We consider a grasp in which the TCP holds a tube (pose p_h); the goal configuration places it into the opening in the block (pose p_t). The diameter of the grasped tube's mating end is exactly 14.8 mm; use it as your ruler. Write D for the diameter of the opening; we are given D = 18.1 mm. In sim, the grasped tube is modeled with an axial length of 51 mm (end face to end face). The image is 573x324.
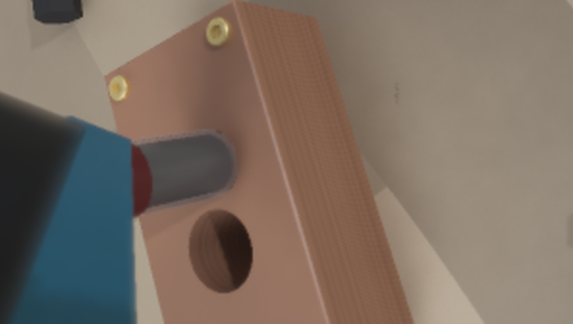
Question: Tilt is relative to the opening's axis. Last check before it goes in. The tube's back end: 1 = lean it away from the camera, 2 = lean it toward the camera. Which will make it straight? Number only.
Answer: 2
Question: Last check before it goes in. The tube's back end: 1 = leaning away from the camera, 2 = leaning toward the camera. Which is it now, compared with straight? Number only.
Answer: 1
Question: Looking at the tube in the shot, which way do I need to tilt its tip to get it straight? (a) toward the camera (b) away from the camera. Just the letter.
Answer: b
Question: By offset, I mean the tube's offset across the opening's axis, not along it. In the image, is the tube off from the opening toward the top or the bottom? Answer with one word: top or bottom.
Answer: top
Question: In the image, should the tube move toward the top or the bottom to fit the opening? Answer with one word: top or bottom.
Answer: bottom
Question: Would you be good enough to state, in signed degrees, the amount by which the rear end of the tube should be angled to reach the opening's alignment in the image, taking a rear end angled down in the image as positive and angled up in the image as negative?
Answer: -5°
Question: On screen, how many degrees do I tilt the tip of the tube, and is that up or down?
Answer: 5°, down
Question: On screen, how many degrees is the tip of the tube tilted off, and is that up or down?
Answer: 5°, up
